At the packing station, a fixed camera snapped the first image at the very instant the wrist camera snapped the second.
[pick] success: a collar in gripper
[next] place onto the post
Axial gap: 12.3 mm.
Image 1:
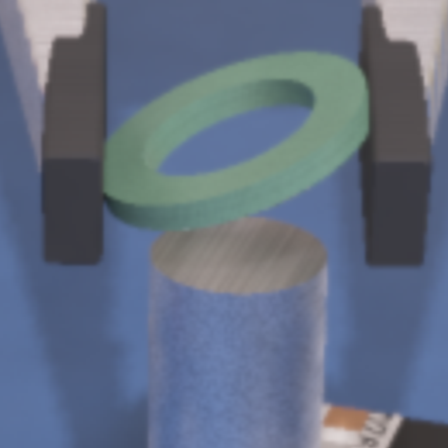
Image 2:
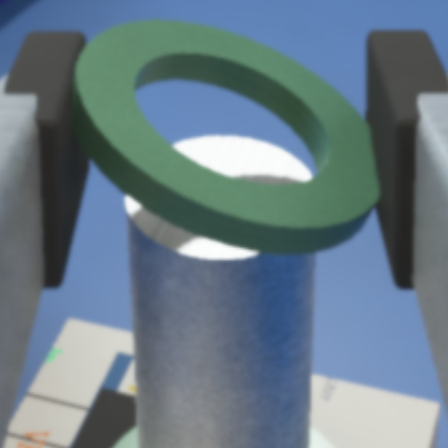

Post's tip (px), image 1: (238, 253)
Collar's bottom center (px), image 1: (239, 153)
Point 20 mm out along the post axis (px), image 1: (241, 118)
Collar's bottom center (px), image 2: (220, 143)
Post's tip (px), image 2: (221, 194)
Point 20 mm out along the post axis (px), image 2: (220, 62)
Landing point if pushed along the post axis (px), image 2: (221, 224)
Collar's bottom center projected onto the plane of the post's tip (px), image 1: (238, 235)
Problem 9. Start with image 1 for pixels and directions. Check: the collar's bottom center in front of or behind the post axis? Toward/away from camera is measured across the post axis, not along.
Behind
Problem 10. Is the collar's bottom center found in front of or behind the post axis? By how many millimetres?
6 mm behind
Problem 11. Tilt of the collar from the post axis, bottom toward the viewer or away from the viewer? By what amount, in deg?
2.7° away
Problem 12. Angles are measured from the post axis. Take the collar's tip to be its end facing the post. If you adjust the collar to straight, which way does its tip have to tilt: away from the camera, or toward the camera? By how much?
Toward the camera, 2.7 degrees
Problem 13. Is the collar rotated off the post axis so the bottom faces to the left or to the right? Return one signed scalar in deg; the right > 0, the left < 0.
20.6
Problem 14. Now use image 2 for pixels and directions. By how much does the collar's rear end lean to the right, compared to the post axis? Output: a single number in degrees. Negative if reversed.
20.7
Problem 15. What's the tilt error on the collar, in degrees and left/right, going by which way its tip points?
20.7° left
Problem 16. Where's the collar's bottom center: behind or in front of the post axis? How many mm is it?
6 mm in front
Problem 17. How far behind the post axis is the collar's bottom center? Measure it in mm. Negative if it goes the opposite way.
-6
